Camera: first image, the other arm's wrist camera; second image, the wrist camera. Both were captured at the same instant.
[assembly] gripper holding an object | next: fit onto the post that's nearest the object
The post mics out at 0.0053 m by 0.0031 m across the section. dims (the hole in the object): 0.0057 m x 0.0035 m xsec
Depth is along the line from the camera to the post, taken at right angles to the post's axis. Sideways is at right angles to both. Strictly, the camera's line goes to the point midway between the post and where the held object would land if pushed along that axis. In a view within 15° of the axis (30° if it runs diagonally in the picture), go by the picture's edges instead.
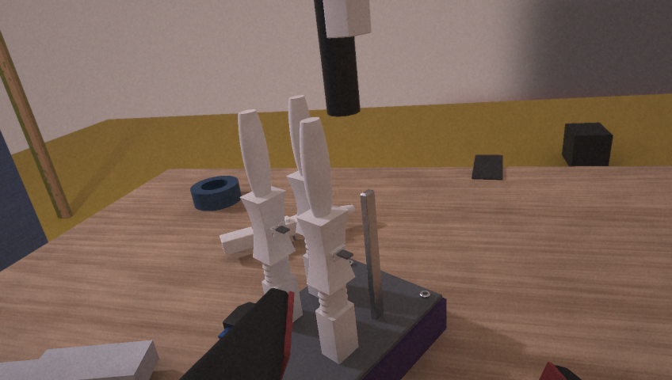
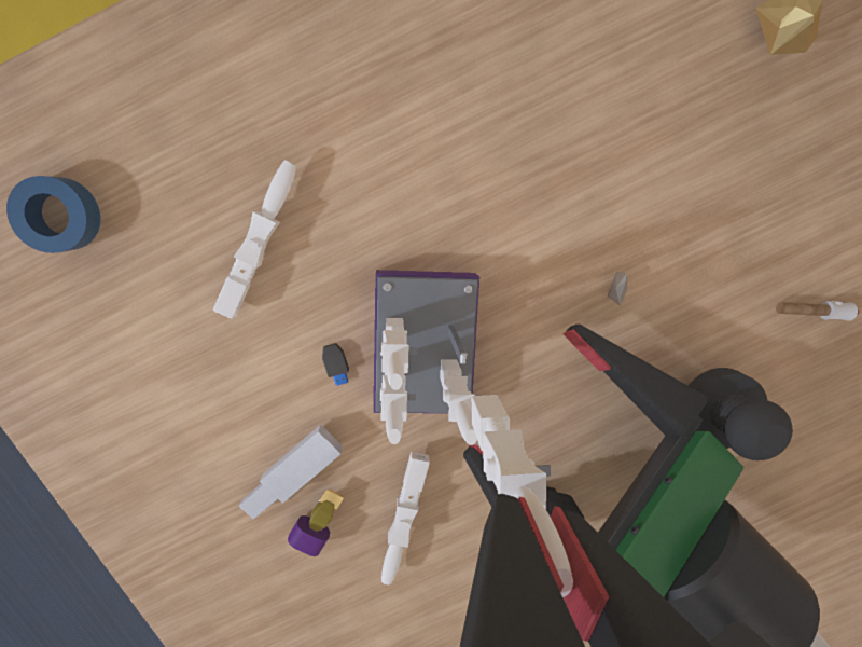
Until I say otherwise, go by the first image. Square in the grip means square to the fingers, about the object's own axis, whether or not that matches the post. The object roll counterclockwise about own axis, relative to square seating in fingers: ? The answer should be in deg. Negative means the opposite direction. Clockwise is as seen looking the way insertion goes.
21
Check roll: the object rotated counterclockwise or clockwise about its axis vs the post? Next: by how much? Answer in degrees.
4 deg counterclockwise
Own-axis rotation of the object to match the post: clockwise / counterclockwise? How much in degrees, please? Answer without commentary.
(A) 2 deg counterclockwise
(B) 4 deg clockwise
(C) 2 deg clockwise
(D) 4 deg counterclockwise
B
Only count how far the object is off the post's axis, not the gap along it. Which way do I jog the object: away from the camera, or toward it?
away
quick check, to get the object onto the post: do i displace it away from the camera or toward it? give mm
away from the camera, 2 mm
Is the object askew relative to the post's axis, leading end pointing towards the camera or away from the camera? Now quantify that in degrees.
0 deg
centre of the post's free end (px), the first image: x=367, y=191
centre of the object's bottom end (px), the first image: x=349, y=35
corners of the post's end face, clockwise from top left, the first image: x=361, y=192, x=368, y=188, x=373, y=189, x=365, y=194
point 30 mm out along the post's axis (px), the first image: x=360, y=113
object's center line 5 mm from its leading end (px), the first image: x=347, y=18
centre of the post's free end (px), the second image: x=464, y=359
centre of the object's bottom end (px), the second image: x=484, y=409
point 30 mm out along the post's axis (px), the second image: x=473, y=380
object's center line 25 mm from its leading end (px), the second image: x=497, y=439
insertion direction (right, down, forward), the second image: [-0.06, -0.23, 0.97]
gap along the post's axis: 56 mm
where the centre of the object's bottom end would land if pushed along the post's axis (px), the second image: x=464, y=364
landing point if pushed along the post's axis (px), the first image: x=363, y=194
